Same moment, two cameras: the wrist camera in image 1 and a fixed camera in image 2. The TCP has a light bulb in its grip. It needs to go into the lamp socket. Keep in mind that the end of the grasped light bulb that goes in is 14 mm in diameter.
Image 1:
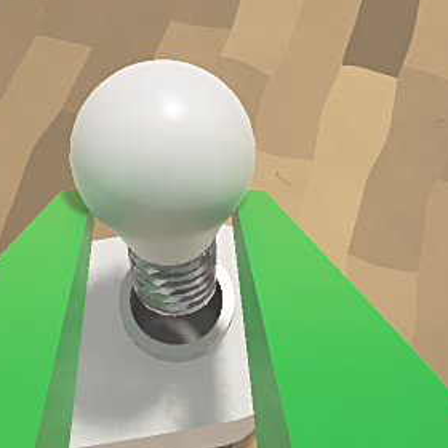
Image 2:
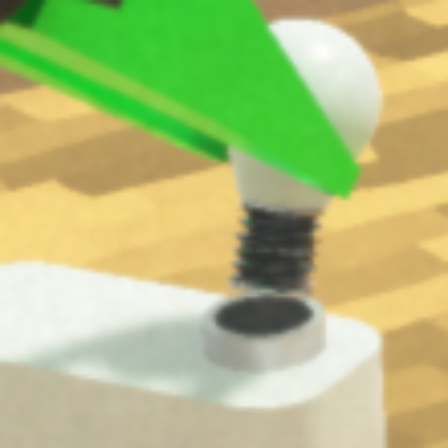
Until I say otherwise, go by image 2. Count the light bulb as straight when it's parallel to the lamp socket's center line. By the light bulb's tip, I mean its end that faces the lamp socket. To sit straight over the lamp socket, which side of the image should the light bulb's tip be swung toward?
Right
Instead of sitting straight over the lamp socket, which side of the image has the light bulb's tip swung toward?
Left
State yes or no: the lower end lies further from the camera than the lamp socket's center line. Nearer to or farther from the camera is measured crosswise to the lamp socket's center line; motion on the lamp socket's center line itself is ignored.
yes
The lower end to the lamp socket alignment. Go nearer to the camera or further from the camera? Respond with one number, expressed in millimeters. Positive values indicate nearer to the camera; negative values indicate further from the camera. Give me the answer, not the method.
1
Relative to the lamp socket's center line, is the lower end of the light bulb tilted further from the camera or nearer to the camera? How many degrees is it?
nearer, 16.9°
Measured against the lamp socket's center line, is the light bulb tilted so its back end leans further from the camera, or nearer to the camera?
further
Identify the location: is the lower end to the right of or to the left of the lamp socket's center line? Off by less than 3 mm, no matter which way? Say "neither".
neither
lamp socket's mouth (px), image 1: [176, 299]
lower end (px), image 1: [175, 283]
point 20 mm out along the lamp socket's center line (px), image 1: [173, 262]
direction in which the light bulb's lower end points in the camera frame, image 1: [0.07, 0.70, 0.71]
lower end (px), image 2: [269, 291]
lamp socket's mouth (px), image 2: [263, 315]
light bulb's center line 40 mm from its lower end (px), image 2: [307, 37]
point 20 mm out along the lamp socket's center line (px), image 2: [256, 195]
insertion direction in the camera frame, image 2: [0.05, 0.93, 0.36]
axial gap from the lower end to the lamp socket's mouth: 3 mm
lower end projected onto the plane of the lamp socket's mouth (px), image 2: [270, 311]
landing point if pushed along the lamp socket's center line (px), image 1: [176, 288]
